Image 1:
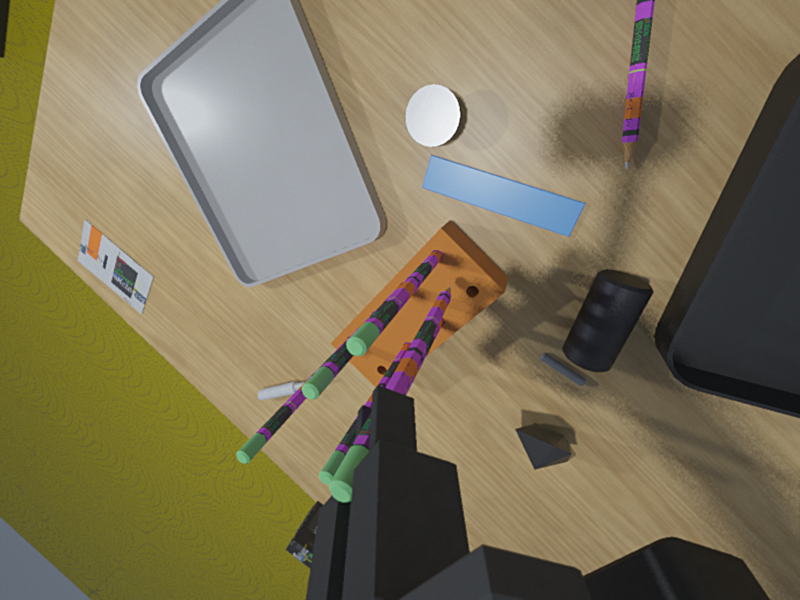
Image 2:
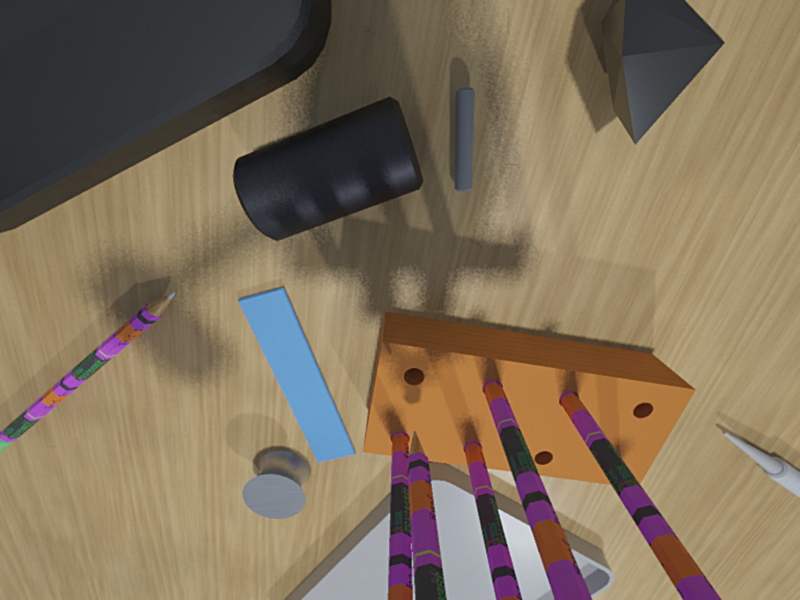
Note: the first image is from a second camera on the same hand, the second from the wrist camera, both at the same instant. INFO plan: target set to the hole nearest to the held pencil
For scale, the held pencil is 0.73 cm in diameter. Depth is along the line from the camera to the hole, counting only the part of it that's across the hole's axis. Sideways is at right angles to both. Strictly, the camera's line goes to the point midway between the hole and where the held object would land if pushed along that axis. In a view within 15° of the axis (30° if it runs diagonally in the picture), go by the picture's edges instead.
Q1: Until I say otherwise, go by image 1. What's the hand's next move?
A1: Move the held pencil 12.8 mm right and 2.4 mm farther from the camera. Then push it straight in.
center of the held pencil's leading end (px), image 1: (450, 287)
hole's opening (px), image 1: (472, 291)
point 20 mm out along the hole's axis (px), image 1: (467, 304)
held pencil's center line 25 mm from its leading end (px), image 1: (440, 305)
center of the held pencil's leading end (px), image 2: (414, 431)
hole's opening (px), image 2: (414, 376)
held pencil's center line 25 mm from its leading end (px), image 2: (420, 491)
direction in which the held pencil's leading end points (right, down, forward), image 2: [-0.03, -0.37, 0.93]
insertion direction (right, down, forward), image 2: [0.00, -0.39, 0.92]
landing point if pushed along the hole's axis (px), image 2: (413, 404)
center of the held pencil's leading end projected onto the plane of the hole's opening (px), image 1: (455, 279)
